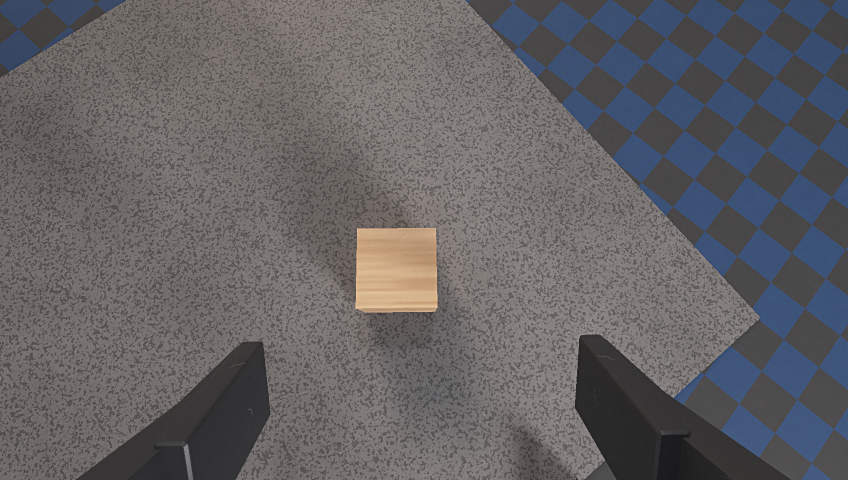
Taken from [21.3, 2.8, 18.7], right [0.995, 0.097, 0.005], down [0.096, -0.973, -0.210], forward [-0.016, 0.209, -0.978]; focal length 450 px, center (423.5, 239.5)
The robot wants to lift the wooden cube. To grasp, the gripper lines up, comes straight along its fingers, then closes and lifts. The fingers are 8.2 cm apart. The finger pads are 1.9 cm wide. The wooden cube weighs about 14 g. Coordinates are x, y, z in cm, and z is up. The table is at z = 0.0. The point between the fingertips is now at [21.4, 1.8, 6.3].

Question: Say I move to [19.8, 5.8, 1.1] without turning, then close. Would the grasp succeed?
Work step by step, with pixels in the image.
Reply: Open fingertips: [287, 257] and [494, 253]
Their height above the table: 1.1 cm
Way in: clear.
The fingers overlap it by 2.4 cm from their tips.
Width at the pads: 2.8 cm
Once gripped, the pads press on it head-on.
Weight: about 14 g
Center of mass: [398, 272]
The pads can hold that.
Answer: Yes
